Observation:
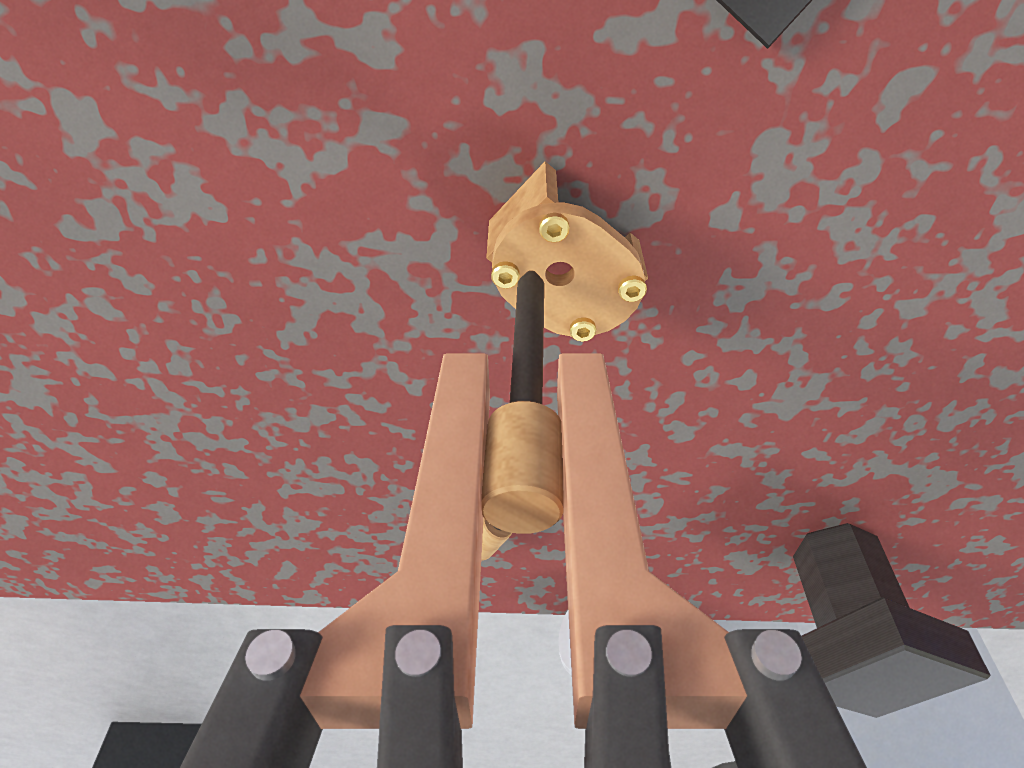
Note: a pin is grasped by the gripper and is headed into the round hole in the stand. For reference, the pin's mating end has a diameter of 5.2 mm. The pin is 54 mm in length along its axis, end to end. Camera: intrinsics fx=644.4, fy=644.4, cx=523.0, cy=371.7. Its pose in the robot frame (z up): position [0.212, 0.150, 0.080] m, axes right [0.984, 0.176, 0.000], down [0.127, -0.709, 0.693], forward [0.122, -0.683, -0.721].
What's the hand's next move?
Move the pin 5.6 mm right and 1.7 mm to the far side. Then push it straight in.
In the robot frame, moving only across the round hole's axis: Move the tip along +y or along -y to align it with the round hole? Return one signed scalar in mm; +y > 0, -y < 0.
-0.4
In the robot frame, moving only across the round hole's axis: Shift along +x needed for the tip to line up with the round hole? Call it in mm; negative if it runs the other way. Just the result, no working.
5.8
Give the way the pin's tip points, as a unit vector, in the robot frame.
[0.03, 0.02, -1.00]
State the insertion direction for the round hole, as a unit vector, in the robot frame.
[0.00, 0.00, -1.00]
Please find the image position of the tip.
(531, 275)
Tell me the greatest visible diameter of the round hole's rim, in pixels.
30 px
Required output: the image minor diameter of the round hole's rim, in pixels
24 px
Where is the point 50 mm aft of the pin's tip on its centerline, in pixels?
(522, 488)
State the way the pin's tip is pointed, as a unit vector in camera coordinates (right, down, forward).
[0.03, -0.70, 0.71]
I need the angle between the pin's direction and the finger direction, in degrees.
2.0°
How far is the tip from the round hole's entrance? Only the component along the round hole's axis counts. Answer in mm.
2.3 mm
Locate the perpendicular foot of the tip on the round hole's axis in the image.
(560, 281)
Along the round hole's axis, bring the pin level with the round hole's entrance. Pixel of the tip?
(531, 268)
